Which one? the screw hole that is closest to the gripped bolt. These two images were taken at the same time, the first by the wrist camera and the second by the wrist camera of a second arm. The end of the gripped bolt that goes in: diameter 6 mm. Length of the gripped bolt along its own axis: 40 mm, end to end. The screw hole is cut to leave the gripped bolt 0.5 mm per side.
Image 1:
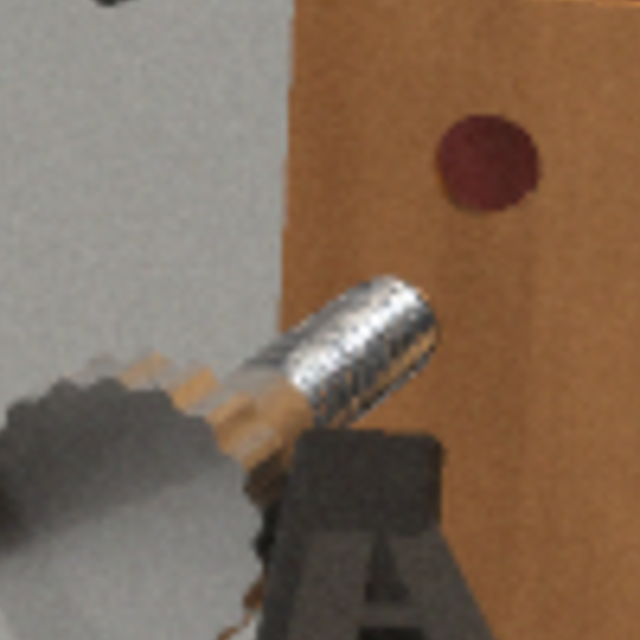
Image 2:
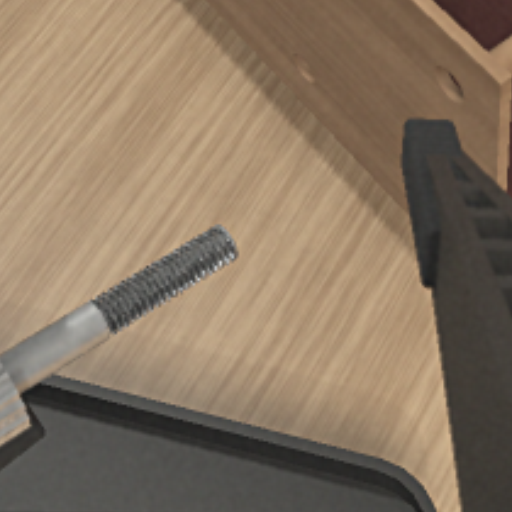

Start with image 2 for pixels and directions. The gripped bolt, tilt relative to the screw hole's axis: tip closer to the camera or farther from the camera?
farther
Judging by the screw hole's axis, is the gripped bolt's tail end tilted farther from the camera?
no
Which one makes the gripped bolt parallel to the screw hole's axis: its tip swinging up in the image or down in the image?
up
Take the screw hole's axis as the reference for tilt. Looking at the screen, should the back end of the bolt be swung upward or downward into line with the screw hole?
downward
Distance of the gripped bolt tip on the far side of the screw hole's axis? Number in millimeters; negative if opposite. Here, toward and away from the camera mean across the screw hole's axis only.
-0.4
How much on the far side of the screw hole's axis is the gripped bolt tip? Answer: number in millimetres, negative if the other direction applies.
-0.4
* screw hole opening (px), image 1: (486, 166)
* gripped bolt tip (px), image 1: (389, 327)
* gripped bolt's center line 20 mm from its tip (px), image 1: (265, 418)
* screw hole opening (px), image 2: (449, 84)
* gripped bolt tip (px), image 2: (227, 241)
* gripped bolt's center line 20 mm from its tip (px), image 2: (104, 316)
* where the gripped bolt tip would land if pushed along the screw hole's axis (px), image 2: (450, 84)
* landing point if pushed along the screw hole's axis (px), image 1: (481, 163)
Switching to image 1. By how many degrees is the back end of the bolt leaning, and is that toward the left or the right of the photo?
10°, toward the left.
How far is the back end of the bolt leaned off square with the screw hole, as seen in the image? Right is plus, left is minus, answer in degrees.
-10°
